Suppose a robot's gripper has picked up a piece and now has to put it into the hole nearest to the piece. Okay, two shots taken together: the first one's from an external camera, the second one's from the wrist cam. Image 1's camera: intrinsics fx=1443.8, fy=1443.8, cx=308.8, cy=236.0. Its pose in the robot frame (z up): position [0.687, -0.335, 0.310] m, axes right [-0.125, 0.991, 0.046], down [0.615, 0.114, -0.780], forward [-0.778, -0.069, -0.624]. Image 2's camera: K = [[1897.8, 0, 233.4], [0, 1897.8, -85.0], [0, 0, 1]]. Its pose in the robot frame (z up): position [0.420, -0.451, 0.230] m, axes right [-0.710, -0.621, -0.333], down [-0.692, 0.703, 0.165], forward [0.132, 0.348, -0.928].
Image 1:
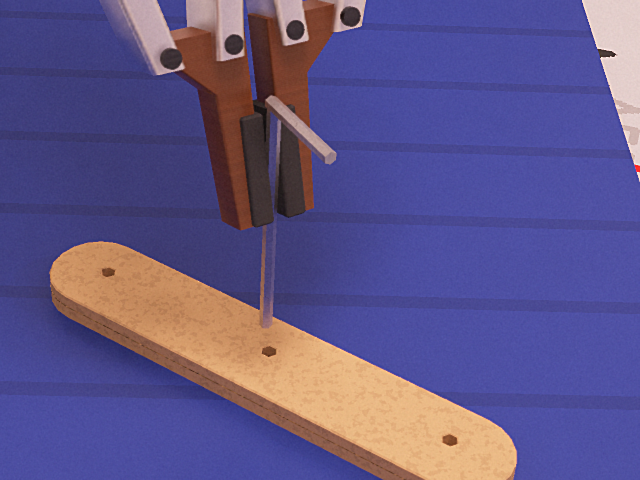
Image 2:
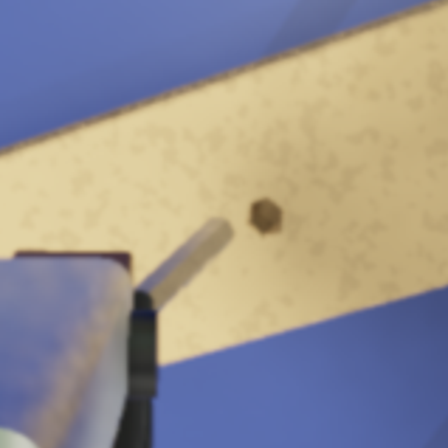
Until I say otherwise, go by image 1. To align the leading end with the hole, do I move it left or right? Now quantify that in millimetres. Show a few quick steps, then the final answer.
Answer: Leading end at (265, 325), hole at (269, 350)
Gap along the axis ≈ 10.4 mm
Pushed straight in, it lands at (264, 355)
Its miss has a component of 4.3 px left
Scale that way ≈ 3.97 px/mm
Offset = 4.3 / 3.97 = 1.1 mm
Answer: 1.1 mm right
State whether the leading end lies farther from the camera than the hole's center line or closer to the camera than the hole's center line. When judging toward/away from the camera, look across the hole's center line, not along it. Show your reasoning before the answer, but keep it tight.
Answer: Image 1: leading end at (265, 325), hole at (269, 350)
Image 2: leading end at (220, 230), hole at (265, 217)
Let g be the gap along the axis, d the offset away from image 1's camera, and s the offset to the right in image 1
s ≈ -1.1 mm
In image 1 it looks 6.3 mm out along the axis: 0.73 g + 0.68 d = 6.3
In image 2 it looks -2.0 mm across the axis (down is positive): 0.99 d + 0.14 s = -2.0
Solving: g = 10.4 mm, d = -1.9 mm
Answer: closer
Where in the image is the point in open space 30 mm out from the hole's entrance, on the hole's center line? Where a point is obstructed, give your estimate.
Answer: (272, 259)
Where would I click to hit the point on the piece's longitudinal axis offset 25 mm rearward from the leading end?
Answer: (268, 246)
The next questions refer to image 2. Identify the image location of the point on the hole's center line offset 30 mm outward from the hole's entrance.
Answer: (152, 328)
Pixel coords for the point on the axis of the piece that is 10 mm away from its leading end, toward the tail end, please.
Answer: (182, 266)
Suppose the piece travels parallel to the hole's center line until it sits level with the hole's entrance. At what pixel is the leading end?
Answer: (256, 197)
